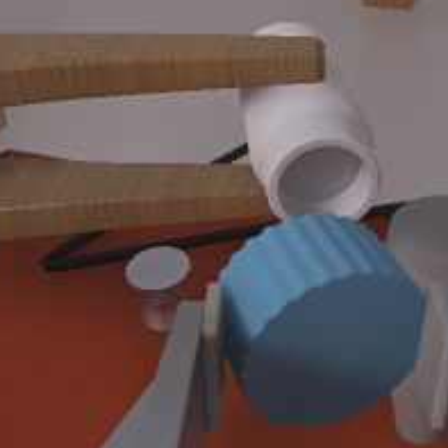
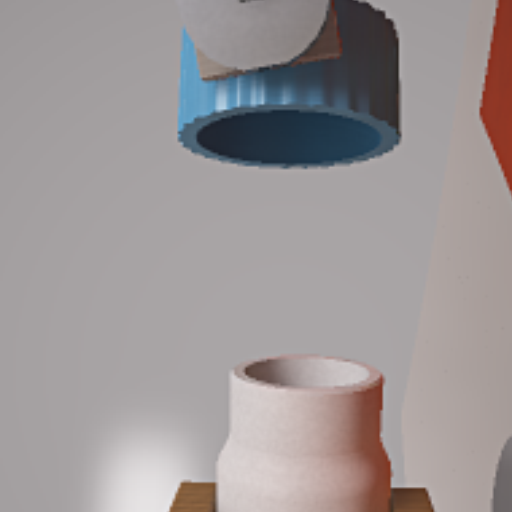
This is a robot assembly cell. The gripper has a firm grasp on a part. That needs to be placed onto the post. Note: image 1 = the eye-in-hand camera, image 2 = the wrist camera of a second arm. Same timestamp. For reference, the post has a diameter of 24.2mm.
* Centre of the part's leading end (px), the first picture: x=301, y=293
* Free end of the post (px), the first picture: x=324, y=187
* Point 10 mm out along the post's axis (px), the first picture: x=333, y=214
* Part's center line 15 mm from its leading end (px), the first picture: x=337, y=352
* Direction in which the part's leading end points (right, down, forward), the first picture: [-0.33, -0.45, 0.83]
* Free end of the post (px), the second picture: x=306, y=371
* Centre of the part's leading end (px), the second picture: x=288, y=140
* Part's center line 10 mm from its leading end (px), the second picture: x=289, y=74
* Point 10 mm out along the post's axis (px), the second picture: x=308, y=308
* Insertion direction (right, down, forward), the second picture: [-0.02, 0.97, 0.24]
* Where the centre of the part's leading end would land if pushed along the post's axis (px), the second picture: x=284, y=386
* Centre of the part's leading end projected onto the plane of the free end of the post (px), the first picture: x=276, y=180
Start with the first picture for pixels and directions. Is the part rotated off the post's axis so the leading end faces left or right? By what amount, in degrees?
Left, 13.3°
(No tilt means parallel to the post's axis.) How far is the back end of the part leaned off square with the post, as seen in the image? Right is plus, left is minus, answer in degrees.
13.3°
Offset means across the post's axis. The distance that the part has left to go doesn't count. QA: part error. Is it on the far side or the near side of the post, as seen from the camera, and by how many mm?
Near side, 4.8 mm
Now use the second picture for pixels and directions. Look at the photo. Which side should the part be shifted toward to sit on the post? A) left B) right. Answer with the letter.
B
